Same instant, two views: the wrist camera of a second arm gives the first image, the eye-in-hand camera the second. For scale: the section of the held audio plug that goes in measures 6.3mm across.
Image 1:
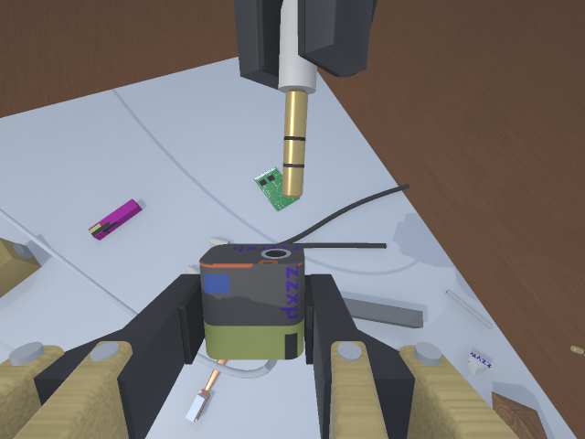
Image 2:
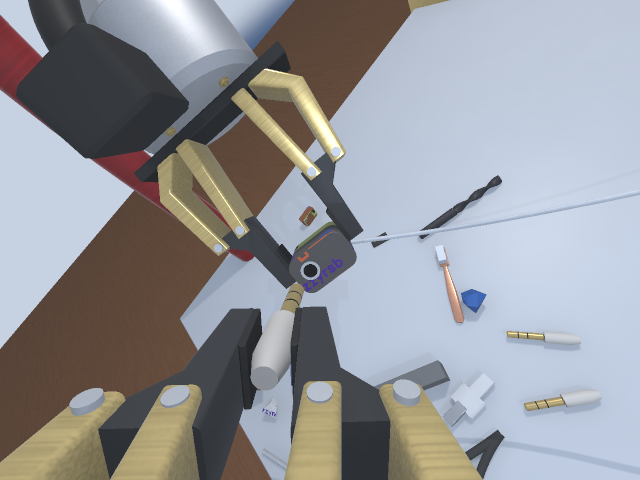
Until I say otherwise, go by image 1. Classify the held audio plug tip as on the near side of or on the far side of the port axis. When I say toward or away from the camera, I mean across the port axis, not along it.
near side

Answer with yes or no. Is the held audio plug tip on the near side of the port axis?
yes

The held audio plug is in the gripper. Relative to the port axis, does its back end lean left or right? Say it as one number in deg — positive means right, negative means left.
3

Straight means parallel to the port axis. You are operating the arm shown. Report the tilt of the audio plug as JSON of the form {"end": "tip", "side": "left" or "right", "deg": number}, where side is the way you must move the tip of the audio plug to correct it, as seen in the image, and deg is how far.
{"end": "tip", "side": "right", "deg": 3}

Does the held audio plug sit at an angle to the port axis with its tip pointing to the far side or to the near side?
far side

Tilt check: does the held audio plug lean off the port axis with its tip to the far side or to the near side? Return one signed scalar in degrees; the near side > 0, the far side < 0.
-2

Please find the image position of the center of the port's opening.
(276, 253)

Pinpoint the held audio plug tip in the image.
(292, 196)

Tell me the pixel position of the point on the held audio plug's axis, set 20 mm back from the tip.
(295, 128)

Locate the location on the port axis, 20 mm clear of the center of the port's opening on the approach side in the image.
(275, 192)

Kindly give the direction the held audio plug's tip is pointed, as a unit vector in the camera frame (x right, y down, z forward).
[-0.05, 0.97, 0.24]

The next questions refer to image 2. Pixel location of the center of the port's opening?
(310, 270)

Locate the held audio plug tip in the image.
(297, 289)

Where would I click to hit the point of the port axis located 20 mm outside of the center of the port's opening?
(308, 286)

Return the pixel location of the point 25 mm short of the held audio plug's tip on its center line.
(286, 317)

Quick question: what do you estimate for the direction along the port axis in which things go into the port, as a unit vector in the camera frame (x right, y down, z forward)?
[0.00, -0.22, 0.98]

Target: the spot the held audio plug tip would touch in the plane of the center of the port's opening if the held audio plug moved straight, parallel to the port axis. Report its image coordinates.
(300, 274)

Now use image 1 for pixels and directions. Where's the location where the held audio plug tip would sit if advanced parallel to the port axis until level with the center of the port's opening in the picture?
(292, 255)
